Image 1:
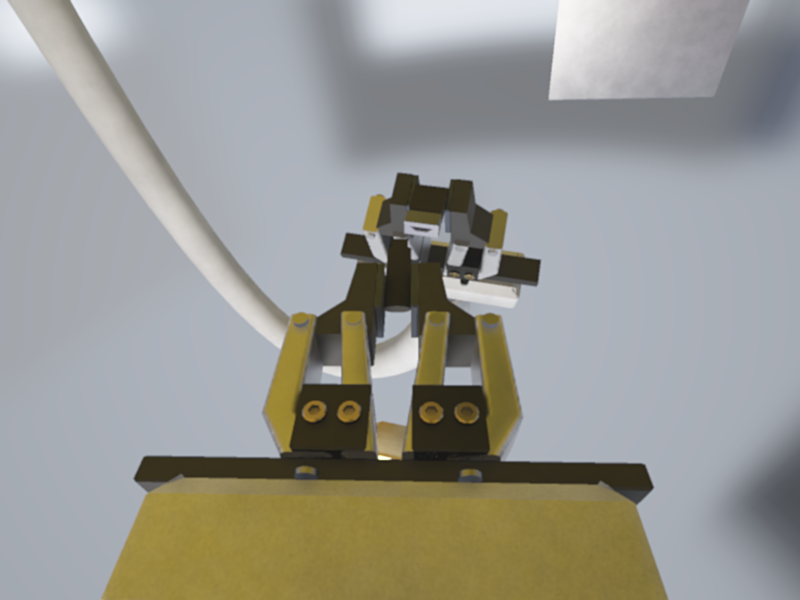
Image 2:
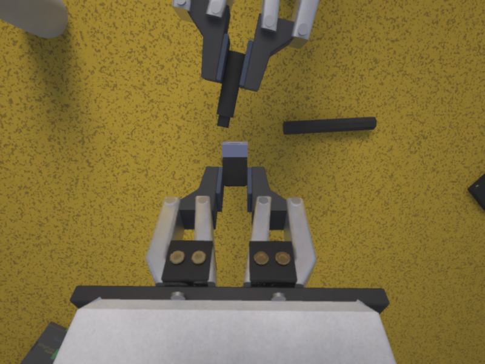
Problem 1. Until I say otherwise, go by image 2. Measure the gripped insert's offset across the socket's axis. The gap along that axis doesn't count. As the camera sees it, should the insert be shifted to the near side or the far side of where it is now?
the near side

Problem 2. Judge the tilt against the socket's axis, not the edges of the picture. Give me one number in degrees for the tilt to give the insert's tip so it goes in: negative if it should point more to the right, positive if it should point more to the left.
-13°

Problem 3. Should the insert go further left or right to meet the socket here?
right

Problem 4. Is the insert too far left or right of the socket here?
left

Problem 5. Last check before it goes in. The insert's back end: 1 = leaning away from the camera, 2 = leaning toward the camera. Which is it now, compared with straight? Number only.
1

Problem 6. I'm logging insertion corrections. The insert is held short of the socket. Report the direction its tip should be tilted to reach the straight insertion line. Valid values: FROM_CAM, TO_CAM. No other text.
FROM_CAM
